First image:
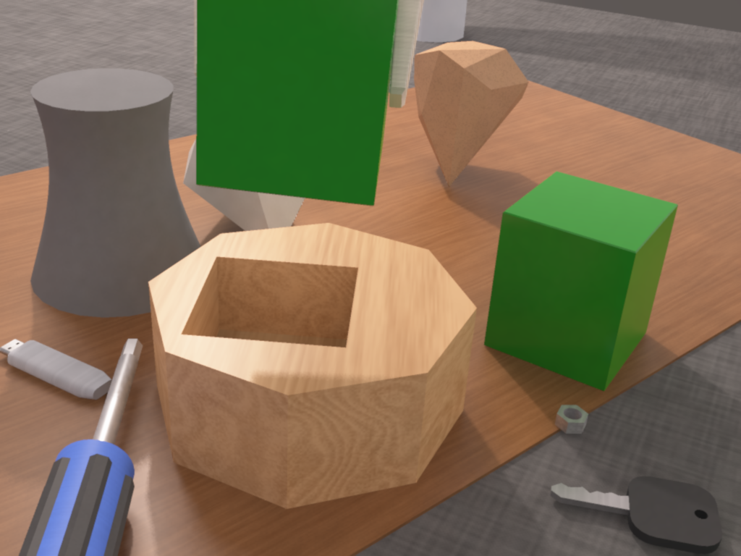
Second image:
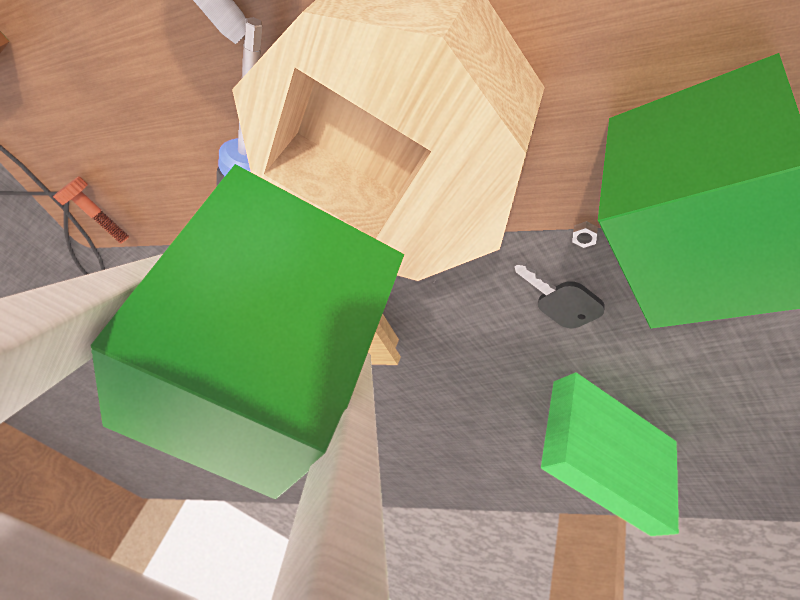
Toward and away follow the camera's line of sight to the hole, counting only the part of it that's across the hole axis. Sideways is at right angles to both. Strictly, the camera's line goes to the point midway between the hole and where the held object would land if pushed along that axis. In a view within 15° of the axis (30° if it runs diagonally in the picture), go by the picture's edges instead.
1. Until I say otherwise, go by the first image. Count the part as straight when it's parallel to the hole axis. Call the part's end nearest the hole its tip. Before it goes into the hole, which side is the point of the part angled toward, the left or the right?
It's angled toward the left.
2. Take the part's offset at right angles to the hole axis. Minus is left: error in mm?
6 mm
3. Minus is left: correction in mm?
-6 mm
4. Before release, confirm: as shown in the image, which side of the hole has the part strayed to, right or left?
Right
